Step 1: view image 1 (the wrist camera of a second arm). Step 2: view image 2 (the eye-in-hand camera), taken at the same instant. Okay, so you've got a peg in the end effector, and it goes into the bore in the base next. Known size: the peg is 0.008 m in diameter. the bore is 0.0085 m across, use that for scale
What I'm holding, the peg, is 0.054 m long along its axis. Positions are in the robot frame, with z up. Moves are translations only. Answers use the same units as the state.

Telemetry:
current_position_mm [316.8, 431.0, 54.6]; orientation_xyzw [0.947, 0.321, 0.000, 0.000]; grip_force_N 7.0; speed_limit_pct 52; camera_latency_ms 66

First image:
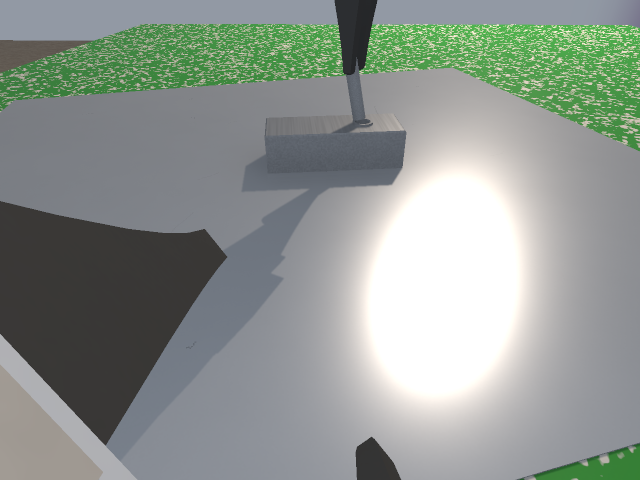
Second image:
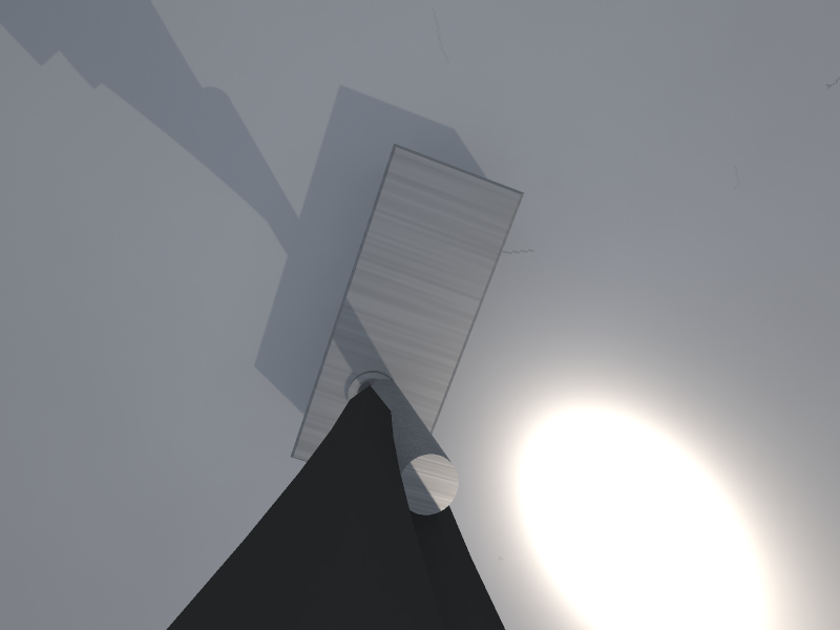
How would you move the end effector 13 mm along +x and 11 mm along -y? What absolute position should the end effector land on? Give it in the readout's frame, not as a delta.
[329.8, 420.0, 54.6]
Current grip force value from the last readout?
7.0 N
